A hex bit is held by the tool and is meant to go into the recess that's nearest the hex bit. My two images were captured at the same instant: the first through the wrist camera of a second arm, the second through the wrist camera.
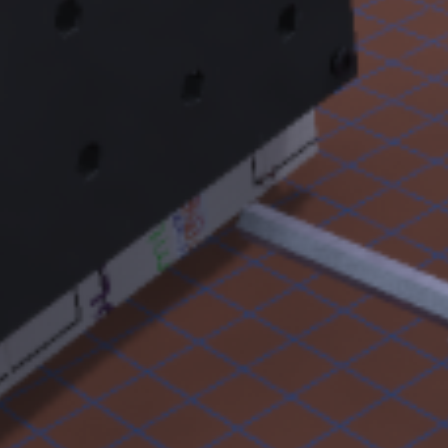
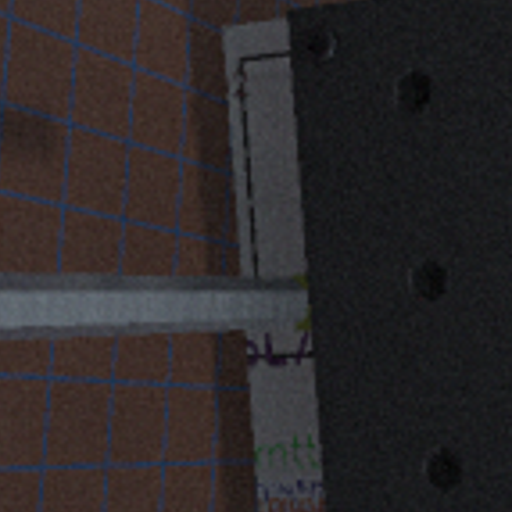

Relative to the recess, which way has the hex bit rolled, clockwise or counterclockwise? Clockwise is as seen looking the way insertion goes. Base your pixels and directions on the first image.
clockwise

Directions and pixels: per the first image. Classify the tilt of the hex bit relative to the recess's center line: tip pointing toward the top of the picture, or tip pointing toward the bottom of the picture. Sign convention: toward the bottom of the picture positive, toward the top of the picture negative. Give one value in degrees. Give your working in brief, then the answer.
Tip at (247, 219)
30 mm back along its center line: (420, 294)
If it were straight, that would be at (432, 279)
The difference has a component of 17.7 px toward the bottom of the picture
At about 7.74 px/mm, that's 17.7 / 7.74 = 2.3 mm
Its rear end leans asin(2.3 / 30) = 4° that way, so its tip points toward the top of the picture
Answer: -4

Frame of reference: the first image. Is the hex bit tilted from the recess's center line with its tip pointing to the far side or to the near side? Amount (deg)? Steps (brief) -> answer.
Tip at (247, 219)
30 mm back along its center line: (420, 294)
If it were straight, that would be at (432, 279)
The difference has a component of 6.4 px to the near side
At about 3.84 px/mm, that's 6.4 / 3.84 = 1.7 mm
Its rear end leans asin(1.7 / 30) = 3° that way, so its tip points to the far side
Answer: far side, 3°

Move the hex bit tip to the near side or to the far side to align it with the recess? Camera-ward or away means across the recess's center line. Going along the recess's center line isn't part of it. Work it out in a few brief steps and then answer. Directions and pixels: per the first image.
The first image: tip at (247, 219), recess at (90, 161)
The second image: tip at (290, 302), recess at (427, 280)
Let g be the gap along the axis, d the offset away from the first image's camera, and s the offset downward in the first image
s ≈ 1.0 mm
In the first image it looks 23.2 mm out along the axis: 0.79 g + 0.61 d = 23.2
In the second image it looks -0.2 mm across the axis (down is positive): 0.72 d - 0.7 s = -0.2
Solving: g = 28.8 mm, d = 0.7 mm
Answer: near side

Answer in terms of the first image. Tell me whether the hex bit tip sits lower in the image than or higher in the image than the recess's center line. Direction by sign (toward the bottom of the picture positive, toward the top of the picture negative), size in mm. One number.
1.0

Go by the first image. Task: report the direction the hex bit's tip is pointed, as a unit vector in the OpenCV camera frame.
[-0.66, -0.24, 0.71]

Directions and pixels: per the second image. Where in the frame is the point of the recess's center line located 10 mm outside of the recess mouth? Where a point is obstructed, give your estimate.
(388, 287)

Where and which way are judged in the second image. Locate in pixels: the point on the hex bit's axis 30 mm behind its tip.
(78, 305)

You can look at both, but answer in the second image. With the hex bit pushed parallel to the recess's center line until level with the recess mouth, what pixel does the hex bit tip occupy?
(418, 280)

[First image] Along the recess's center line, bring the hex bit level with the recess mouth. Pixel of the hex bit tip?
(91, 168)

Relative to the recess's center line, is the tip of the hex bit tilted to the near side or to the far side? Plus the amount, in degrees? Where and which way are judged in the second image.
near side, 1°

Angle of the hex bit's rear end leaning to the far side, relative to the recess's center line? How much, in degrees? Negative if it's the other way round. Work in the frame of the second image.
1
